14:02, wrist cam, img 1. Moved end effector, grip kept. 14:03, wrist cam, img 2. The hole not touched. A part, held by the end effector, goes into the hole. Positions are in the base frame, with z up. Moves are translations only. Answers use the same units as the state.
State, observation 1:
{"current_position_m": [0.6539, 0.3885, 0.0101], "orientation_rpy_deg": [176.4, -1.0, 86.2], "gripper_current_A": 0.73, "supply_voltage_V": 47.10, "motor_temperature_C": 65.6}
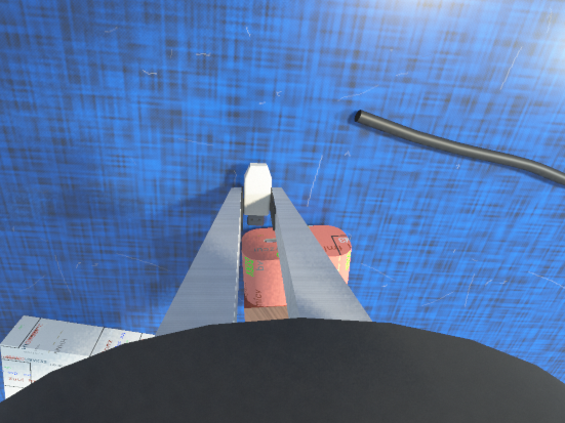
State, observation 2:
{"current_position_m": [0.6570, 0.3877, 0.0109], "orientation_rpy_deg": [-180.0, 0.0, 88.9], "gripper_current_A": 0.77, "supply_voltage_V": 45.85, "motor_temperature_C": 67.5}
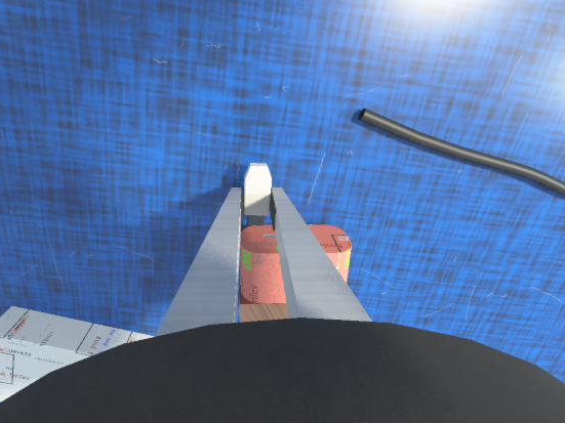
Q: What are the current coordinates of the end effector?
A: [0.6570, 0.3877, 0.0109]
